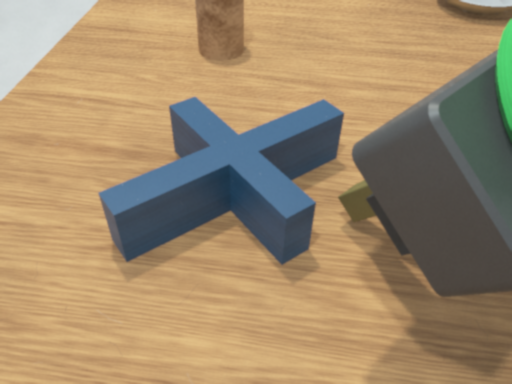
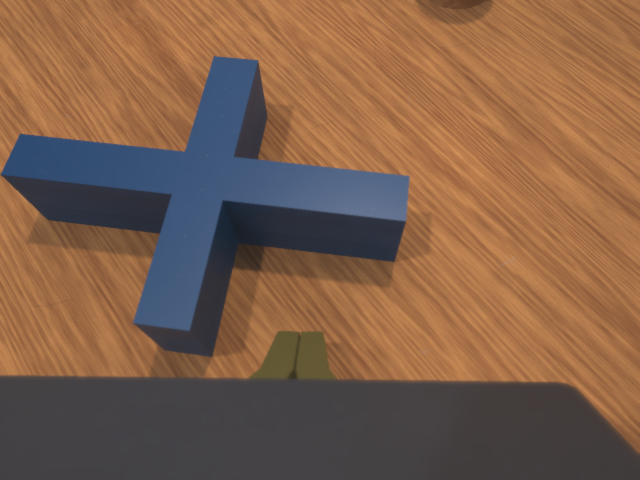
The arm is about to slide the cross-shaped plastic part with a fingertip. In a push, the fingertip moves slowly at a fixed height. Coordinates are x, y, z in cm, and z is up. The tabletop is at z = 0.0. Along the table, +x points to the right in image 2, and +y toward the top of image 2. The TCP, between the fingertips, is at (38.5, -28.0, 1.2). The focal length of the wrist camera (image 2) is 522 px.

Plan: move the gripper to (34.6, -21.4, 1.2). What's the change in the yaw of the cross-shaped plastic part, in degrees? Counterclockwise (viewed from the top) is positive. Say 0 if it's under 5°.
0

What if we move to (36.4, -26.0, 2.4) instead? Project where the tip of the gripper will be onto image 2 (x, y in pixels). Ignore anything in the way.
(230, 279)

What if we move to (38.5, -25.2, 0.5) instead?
(302, 280)

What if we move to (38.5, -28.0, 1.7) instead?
(300, 349)

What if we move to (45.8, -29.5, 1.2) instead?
(550, 404)
